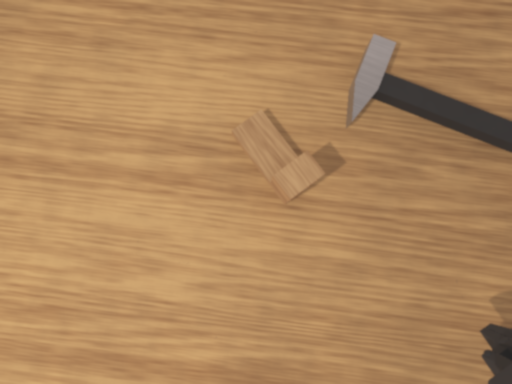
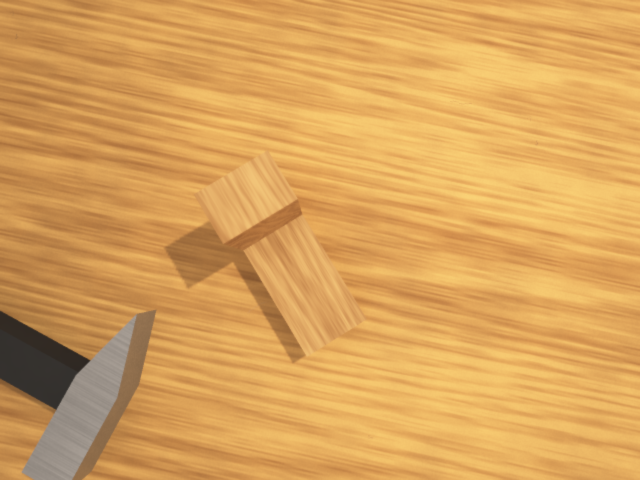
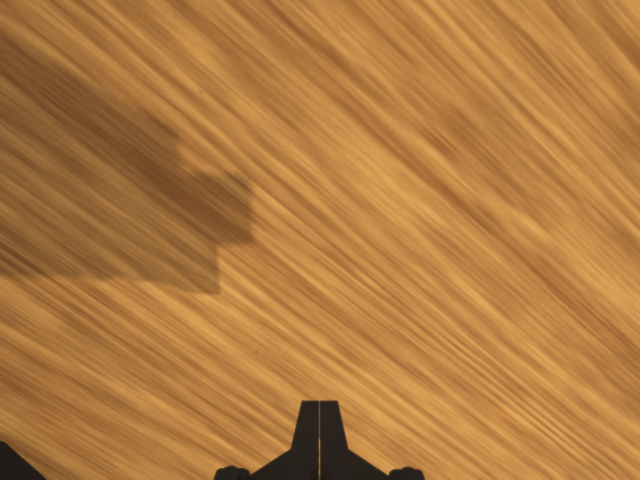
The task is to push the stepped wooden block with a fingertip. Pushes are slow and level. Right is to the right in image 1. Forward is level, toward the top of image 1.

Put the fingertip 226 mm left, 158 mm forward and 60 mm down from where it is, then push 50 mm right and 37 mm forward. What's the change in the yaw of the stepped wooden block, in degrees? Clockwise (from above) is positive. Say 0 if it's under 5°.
36
